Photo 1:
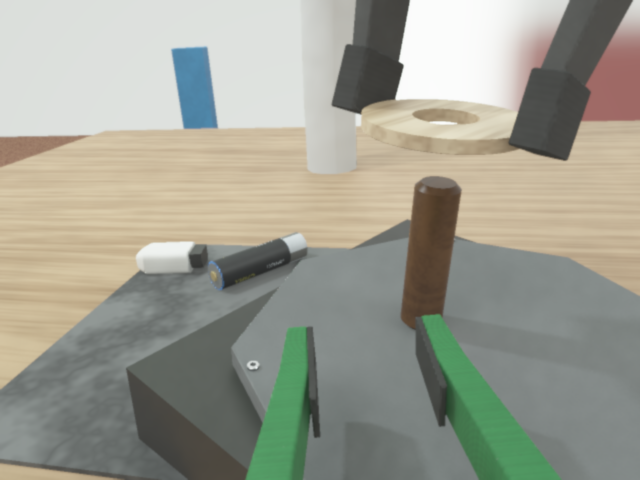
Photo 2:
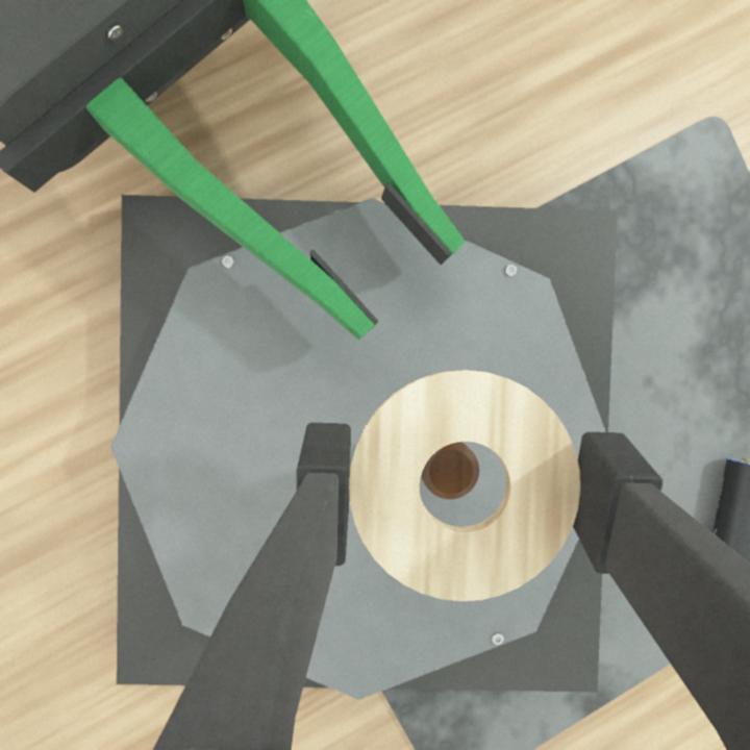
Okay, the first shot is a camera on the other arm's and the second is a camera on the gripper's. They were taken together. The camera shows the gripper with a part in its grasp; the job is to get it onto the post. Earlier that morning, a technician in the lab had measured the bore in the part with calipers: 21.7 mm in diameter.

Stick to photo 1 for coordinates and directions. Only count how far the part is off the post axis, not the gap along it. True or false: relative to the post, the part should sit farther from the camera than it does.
True
